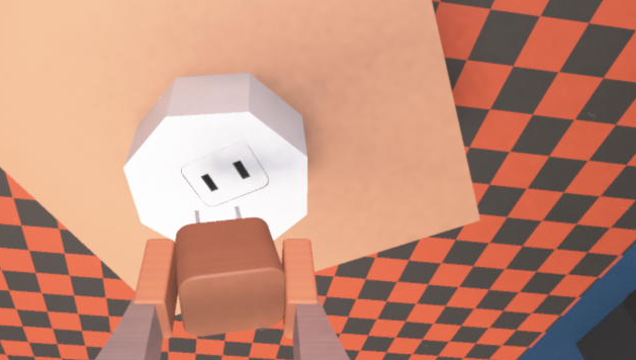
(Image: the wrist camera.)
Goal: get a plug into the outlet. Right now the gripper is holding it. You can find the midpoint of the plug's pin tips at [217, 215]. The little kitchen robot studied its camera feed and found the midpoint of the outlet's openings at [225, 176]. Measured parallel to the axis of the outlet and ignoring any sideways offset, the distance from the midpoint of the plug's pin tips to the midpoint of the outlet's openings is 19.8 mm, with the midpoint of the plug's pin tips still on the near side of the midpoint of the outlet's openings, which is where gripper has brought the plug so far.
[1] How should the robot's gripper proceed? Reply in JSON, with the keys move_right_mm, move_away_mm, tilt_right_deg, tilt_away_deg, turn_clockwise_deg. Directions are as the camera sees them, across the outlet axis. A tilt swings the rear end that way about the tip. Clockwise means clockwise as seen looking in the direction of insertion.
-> {"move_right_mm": 1.8, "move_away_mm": -0.7, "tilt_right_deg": -9, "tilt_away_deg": 10, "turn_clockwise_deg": -27}

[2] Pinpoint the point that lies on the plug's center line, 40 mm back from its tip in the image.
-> [233, 301]

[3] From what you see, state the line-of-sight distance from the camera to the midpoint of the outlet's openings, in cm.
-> 16.7 cm

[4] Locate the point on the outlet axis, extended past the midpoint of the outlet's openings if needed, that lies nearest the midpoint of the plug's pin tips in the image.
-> [222, 214]
